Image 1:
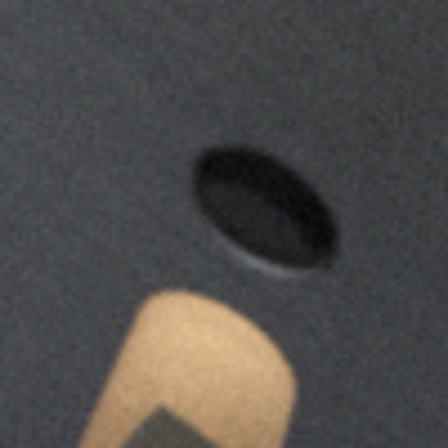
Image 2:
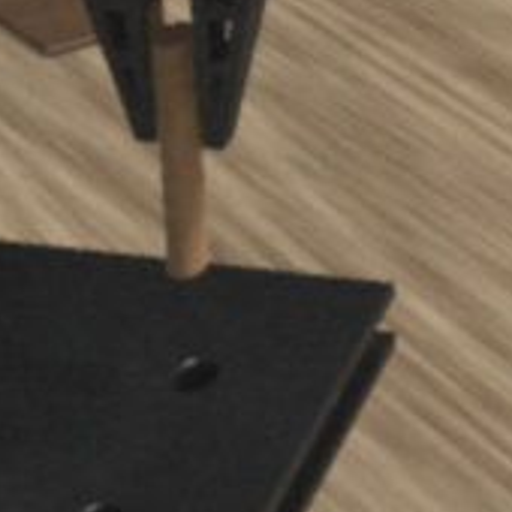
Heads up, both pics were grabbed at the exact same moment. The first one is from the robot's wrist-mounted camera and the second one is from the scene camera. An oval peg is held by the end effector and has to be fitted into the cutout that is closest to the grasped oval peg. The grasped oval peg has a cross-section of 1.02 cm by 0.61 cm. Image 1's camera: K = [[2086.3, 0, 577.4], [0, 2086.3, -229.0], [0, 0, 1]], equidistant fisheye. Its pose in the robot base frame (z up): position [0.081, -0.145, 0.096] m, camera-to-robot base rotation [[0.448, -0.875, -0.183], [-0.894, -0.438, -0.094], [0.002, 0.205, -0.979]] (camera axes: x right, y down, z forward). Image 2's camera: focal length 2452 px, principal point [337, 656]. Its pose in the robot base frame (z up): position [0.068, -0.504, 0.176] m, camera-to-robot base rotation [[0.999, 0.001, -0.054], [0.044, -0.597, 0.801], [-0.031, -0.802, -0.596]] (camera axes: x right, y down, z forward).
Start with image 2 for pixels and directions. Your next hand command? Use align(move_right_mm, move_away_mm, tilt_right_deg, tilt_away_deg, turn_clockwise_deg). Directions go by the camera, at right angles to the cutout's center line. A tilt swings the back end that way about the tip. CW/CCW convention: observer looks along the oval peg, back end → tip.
align(-0.1, 0.2, -1, 0, 0)
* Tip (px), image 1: [216, 358]
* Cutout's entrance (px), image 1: [263, 212]
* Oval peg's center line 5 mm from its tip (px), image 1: [201, 399]
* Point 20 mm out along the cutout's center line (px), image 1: [214, 354]
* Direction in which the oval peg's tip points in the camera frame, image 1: [0.00, -0.19, 0.98]
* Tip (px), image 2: [188, 264]
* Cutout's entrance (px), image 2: [196, 375]
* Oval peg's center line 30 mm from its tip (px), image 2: [177, 87]
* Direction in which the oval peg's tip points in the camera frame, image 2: [0.02, 0.81, 0.59]
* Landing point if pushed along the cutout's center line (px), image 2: [196, 375]
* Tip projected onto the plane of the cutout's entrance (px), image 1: [265, 211]
